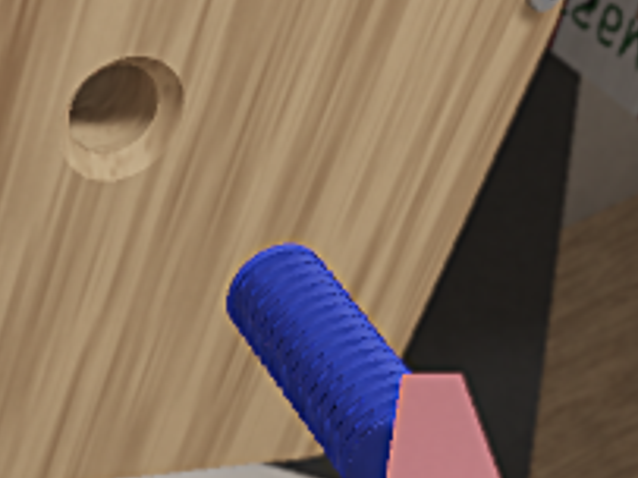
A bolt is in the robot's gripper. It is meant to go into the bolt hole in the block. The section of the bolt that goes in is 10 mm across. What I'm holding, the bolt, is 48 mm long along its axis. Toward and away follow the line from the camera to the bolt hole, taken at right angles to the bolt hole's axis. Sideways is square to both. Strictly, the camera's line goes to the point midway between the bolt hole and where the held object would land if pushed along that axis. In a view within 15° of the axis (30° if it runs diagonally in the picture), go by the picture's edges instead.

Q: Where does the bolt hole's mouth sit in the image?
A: [123, 120]
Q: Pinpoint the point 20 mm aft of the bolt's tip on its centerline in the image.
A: [376, 424]
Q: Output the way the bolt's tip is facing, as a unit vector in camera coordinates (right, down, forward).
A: [-0.46, -0.64, 0.62]
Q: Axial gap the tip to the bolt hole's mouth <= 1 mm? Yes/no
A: no
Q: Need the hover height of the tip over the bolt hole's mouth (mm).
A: 31.7 mm
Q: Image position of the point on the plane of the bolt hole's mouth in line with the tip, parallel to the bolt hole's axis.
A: [109, 109]
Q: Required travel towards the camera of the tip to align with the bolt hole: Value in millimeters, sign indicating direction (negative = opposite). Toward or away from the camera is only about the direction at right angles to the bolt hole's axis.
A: -2.2
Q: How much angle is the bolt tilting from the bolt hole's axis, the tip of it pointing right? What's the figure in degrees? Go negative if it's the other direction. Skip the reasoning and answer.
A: 4
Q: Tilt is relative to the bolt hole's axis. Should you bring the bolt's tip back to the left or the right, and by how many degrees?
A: The left, 4°
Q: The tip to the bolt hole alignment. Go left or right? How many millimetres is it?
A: right, 0.3 mm
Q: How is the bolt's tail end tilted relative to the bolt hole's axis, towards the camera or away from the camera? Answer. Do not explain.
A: towards
